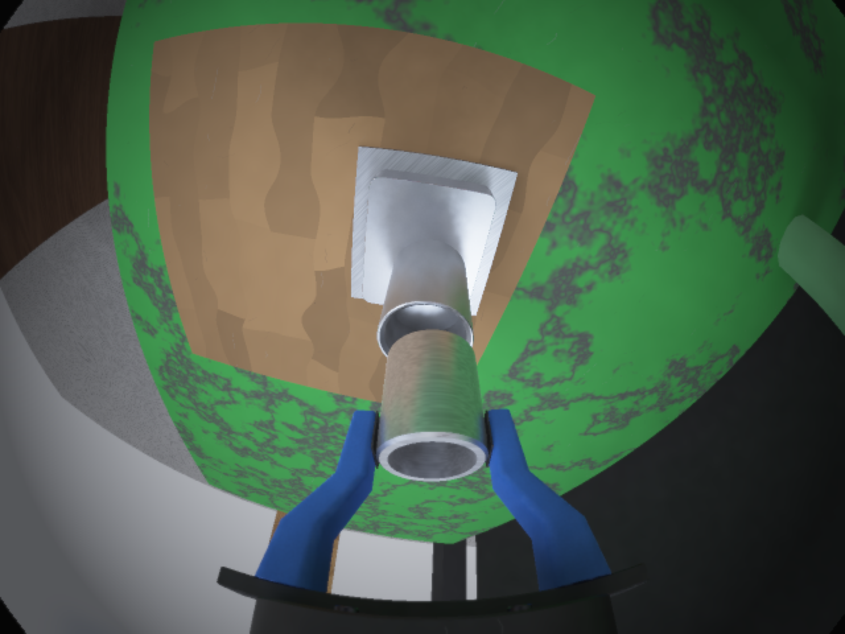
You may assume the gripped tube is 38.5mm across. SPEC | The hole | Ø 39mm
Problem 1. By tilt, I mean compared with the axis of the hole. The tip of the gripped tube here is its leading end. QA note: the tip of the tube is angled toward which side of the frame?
Left
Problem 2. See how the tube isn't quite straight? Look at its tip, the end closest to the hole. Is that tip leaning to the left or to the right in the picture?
Left
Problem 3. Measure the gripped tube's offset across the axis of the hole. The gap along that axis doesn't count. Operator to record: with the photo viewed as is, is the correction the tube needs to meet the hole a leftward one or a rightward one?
Leftward
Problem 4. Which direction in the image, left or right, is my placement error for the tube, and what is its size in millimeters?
Right, 3.3 mm
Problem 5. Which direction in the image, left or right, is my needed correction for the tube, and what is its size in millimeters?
Left, 3.3 mm
